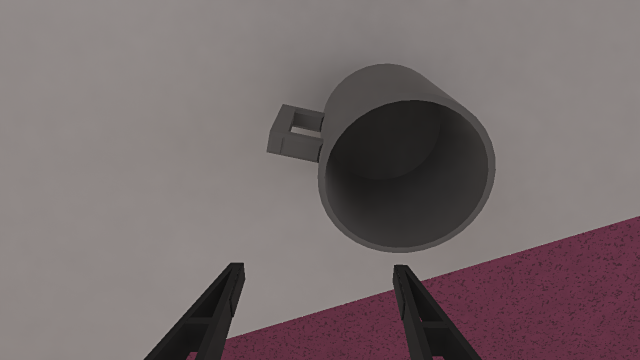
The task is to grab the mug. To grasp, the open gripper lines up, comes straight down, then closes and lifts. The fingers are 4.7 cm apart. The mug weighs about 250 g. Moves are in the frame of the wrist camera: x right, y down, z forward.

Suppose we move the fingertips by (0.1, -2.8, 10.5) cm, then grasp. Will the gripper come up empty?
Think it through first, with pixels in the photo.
Open fingertips: (281, 182) and (360, 183)
Their height above the table: 5.9 cm
Way in: clear.
The fingers overlap it by 3.3 cm from their tips.
Width at the pads: 0.6 cm
Once gripped, the pads press on it head-on.
Weight: about 250 g
Center of mass: (380, 142), 3.7 cm horizontally from the middle of where it's gripped
The pads can hold that.
Answer: No
